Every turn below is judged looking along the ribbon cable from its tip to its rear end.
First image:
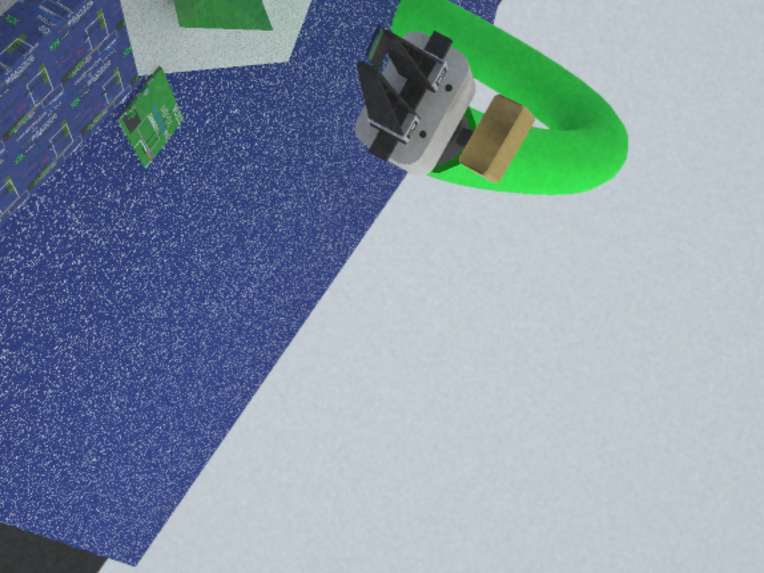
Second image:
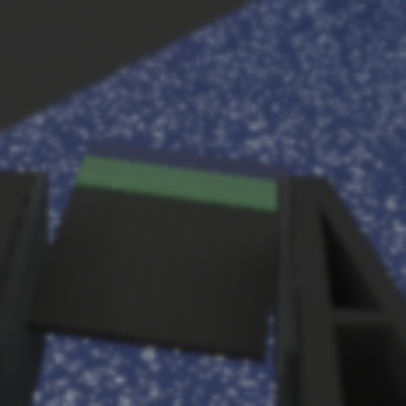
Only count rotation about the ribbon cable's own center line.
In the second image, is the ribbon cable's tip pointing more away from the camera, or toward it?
Away

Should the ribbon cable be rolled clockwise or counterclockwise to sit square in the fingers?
Clockwise

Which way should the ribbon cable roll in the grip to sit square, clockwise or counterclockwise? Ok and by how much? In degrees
Clockwise, 5.8°
